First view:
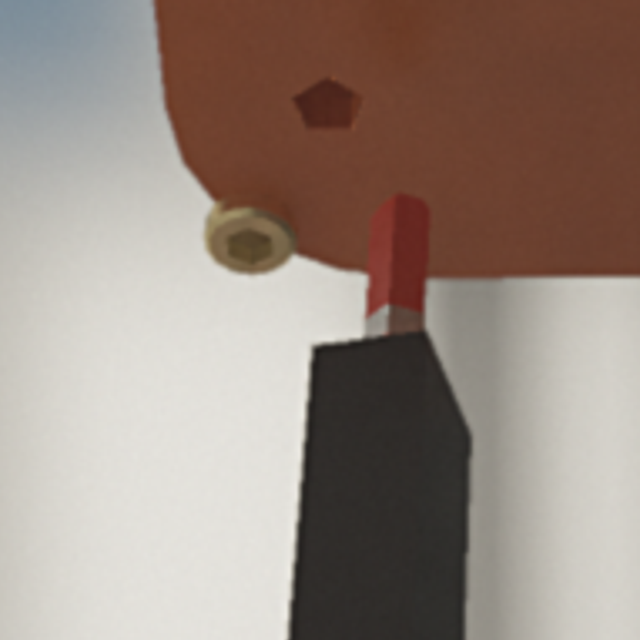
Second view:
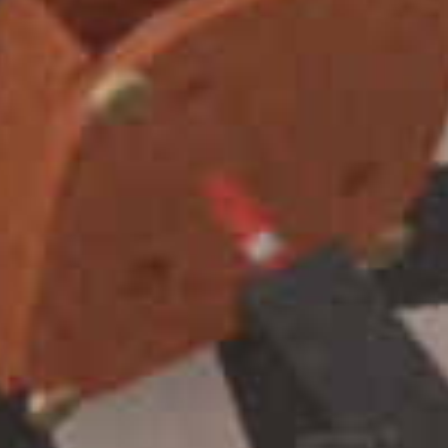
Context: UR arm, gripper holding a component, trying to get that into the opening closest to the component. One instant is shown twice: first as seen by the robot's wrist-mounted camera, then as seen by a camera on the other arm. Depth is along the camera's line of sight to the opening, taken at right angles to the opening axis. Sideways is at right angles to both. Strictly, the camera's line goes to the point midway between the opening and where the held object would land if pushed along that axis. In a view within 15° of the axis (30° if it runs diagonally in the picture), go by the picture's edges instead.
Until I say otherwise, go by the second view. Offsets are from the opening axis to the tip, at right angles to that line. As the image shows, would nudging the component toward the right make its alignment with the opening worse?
No
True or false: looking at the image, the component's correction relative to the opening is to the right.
True
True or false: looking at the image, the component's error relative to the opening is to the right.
False
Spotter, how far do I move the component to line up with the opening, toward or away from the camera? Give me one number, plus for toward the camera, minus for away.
+3 mm
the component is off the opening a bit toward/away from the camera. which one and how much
away, 3 mm
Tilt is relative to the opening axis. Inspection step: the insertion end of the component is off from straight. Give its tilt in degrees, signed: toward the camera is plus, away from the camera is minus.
-6°
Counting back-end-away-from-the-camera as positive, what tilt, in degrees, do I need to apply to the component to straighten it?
6 degrees
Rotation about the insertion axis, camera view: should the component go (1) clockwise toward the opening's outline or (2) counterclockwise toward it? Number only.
1
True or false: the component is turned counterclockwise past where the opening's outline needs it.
True
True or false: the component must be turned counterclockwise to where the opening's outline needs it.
False
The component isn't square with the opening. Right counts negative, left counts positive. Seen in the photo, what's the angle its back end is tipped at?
5°
